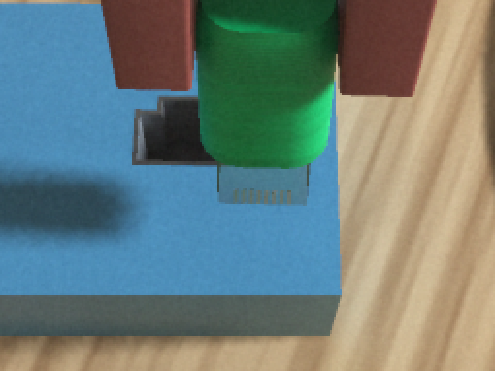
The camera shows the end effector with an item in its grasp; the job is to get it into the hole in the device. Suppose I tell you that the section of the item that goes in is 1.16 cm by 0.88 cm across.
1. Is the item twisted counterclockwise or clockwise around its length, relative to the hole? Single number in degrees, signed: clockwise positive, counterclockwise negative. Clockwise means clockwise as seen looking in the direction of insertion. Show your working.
Across its tip, its midline runs from (219, 182) to (306, 184)
Matched to the hole, that would run from (219, 182) to (306, 183)
So it's rolled about 1° clockwise
Answer: +1
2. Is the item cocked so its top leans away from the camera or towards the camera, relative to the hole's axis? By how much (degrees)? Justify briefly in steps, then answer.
Tip at (262, 183)
30 mm back along its center line: (266, 52)
If it were straight, that would be at (267, 91)
The difference has a component of 40.6 px away from the camera
At about 8.09 px/mm, that's 40.6 / 8.09 = 5.0 mm
Its top leans asin(5.0 / 30) = 10° that way, so its tip points towards the camera
Answer: 10° away
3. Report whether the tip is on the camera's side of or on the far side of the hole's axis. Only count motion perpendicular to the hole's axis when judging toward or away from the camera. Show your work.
Tip at (262, 183), hole at (180, 137)
Gap along the axis ≈ 12.2 mm
Pushed straight in, it lands at (261, 212)
Its miss has a component of 79.3 px towards the camera
Scale that way ≈ 6.59 px/mm
Offset = 79.3 / 6.59 = 12.0 mm
Answer: Camera's side
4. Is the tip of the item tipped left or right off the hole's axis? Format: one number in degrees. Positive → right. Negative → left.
0
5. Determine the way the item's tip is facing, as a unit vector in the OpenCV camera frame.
[-0.03, 0.62, 0.78]
